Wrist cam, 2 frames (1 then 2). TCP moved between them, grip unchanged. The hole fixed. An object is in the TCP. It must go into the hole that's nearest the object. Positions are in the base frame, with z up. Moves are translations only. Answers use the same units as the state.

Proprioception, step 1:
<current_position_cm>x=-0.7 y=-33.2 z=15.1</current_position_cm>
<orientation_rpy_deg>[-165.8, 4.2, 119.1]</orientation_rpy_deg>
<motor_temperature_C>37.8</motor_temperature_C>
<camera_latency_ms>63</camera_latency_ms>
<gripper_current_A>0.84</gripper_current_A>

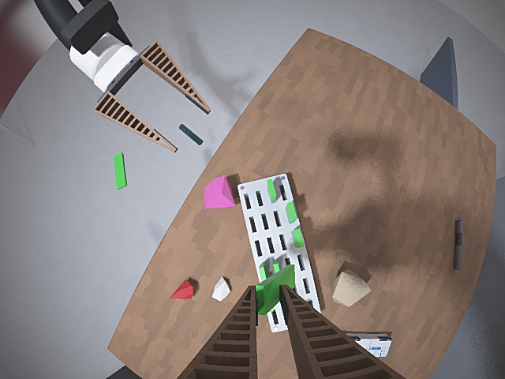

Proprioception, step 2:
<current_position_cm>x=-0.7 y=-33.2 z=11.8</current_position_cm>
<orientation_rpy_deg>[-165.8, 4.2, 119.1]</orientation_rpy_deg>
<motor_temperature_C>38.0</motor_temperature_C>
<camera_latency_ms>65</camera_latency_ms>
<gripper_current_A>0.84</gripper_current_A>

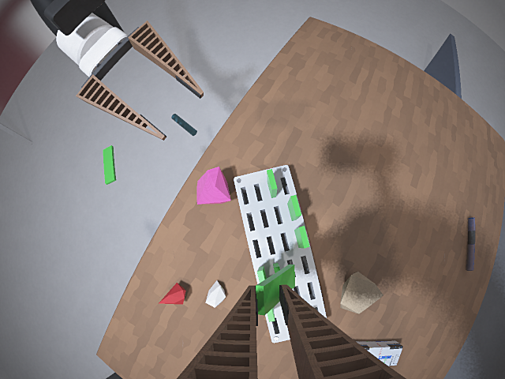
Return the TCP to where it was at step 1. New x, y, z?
x=-0.7 y=-33.2 z=15.1
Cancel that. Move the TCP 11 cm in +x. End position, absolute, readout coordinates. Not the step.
x=10.3 y=-33.2 z=11.8
